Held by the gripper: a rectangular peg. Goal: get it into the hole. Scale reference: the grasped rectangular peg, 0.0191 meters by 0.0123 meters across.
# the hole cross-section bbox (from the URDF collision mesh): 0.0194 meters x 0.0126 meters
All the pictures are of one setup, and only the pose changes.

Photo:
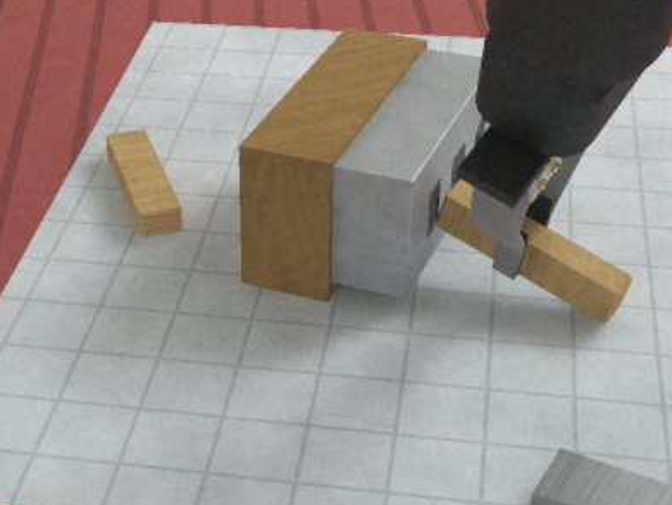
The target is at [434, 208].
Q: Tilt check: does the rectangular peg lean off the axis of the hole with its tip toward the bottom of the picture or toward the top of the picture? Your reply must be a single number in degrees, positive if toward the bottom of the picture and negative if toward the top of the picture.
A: -19
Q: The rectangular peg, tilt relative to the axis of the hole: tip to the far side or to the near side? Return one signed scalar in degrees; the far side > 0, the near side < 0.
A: 0
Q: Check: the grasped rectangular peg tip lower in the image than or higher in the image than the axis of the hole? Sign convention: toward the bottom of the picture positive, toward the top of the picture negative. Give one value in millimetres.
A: -3.8
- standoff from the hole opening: 3.2 mm

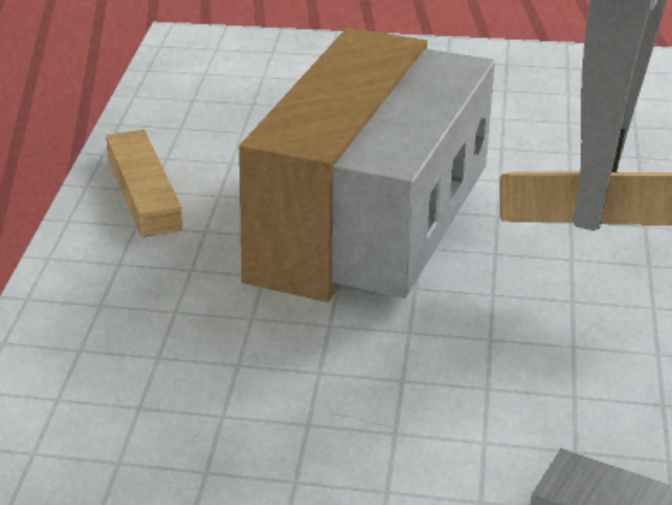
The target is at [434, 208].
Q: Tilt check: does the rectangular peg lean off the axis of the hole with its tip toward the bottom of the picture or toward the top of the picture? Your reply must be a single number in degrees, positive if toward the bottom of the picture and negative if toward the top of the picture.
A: 9
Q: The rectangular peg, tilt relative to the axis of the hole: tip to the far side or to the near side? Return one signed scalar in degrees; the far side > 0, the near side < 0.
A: 5
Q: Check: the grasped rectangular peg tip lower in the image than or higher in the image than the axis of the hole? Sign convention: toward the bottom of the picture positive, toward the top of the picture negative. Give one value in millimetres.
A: -10.2
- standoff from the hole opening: 25.1 mm

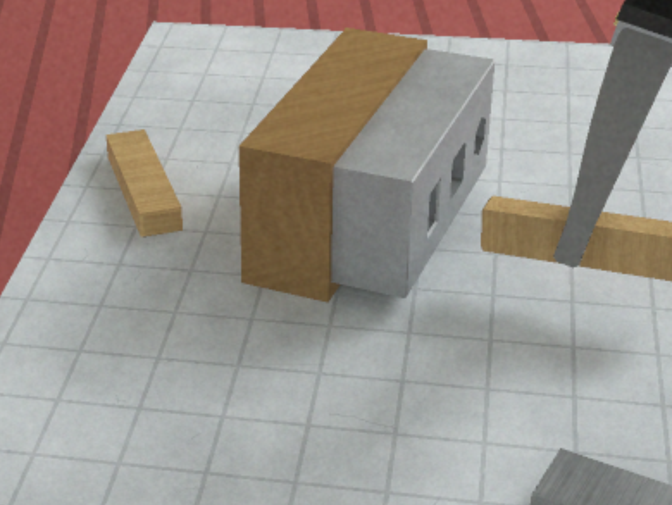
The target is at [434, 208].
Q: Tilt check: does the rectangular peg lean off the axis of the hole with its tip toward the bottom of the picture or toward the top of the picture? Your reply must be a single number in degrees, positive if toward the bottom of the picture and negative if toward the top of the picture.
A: 2
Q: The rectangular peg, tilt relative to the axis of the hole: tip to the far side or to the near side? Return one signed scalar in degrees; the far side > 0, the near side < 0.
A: 2
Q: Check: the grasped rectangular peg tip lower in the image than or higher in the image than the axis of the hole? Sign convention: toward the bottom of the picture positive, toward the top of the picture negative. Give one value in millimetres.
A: 1.7
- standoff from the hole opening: 21.2 mm

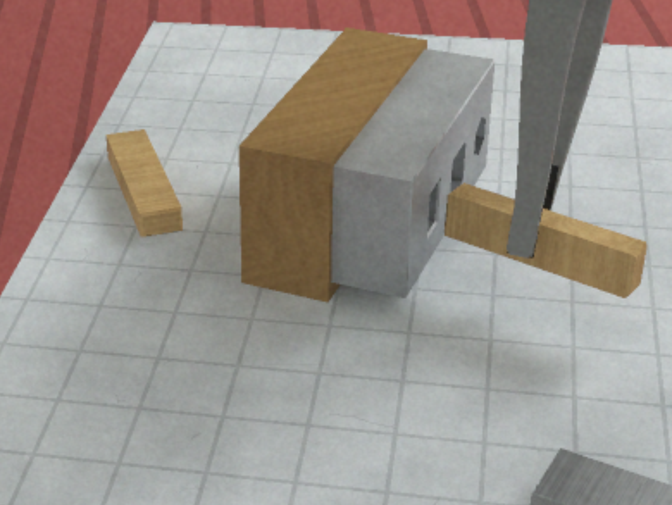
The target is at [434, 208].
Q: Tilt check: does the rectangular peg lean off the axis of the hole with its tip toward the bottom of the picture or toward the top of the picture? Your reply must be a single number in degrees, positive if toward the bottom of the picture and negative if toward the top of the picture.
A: -7
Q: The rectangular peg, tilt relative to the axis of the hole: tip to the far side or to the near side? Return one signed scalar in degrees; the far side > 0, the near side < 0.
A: 11
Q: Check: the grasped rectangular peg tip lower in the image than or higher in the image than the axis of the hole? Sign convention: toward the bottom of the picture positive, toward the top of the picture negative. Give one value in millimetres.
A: -1.4
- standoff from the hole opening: 7.5 mm

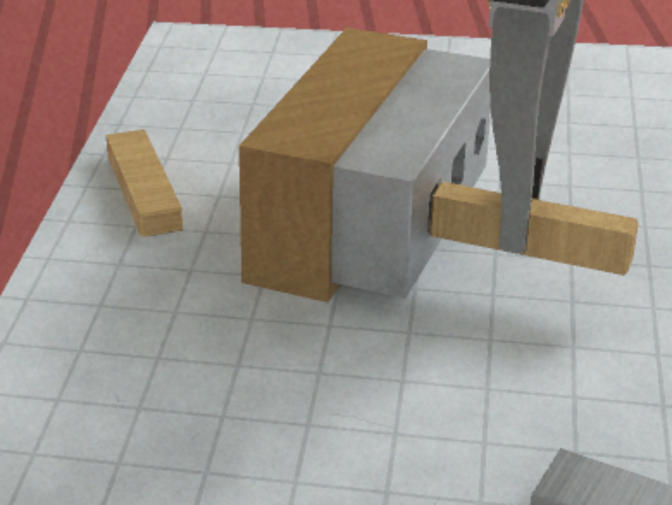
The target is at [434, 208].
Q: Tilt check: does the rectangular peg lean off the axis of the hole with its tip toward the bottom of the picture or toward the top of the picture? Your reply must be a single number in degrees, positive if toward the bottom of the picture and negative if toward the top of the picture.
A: 0
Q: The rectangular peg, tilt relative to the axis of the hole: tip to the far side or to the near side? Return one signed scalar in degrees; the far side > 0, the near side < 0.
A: 0
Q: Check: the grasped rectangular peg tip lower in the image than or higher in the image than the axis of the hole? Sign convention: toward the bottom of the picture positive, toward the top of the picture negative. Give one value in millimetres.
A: 0.0
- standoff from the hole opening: 0.1 mm

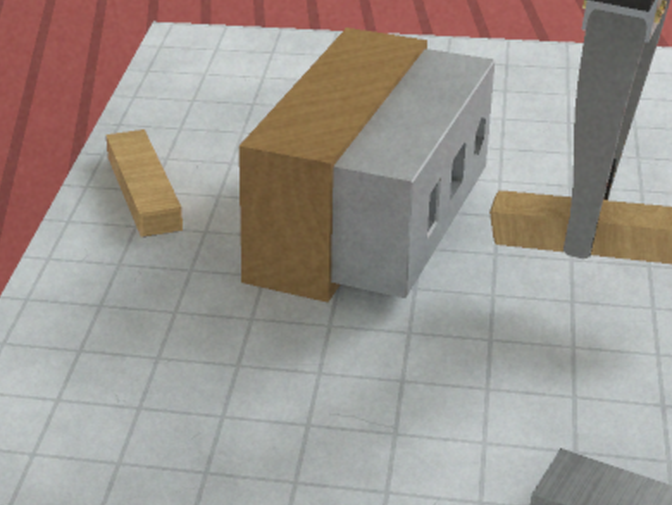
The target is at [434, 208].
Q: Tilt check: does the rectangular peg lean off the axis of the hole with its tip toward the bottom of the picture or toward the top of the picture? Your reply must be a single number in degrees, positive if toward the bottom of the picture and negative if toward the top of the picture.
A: 5
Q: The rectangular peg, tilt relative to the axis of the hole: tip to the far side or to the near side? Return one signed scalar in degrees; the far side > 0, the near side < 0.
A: 3
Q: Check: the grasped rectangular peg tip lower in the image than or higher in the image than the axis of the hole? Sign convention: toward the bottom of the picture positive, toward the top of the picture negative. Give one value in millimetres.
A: -1.2
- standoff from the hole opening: 24.4 mm

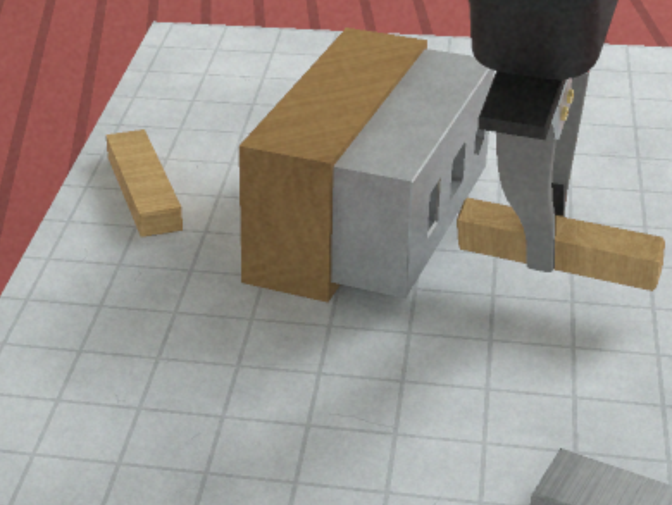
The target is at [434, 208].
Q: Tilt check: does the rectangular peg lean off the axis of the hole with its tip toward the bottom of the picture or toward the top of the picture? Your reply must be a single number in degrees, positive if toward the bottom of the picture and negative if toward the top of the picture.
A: -1
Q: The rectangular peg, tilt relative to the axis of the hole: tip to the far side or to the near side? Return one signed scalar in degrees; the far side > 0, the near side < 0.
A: 1
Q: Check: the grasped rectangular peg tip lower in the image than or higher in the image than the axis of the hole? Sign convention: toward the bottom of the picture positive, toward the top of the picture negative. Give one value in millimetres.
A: 3.7
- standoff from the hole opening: 11.3 mm

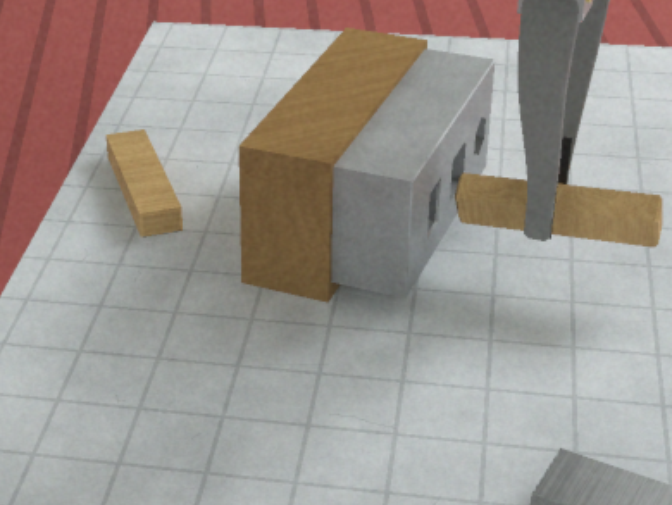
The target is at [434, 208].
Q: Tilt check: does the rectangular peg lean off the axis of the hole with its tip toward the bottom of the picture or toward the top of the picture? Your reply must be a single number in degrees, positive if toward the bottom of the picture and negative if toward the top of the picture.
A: 4
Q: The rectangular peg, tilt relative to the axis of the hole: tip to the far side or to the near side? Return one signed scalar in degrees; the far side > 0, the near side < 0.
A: 0
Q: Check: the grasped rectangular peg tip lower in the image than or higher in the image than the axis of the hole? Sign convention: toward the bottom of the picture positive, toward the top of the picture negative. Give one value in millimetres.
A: -6.3
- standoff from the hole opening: 7.5 mm
